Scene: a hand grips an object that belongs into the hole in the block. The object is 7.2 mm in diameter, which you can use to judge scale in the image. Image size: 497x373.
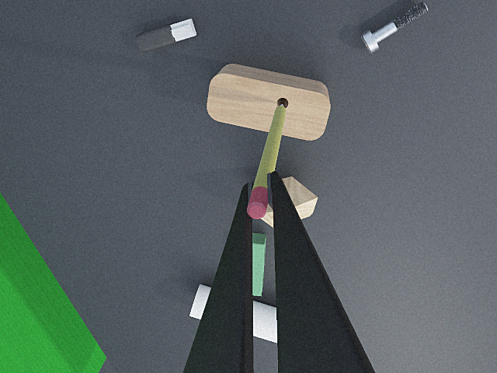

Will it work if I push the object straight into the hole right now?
Yes. It's lined up and straight, so push it straight in.
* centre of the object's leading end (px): (282, 104)
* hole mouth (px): (282, 103)
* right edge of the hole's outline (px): (288, 103)
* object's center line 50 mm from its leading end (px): (276, 127)
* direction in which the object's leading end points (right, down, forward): [0.13, -0.43, 0.89]
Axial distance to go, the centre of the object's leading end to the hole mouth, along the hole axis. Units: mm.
Unclear from nearly end-on: probably 0 to 17 mm. A look from the side would help.
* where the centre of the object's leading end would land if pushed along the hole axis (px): (282, 103)
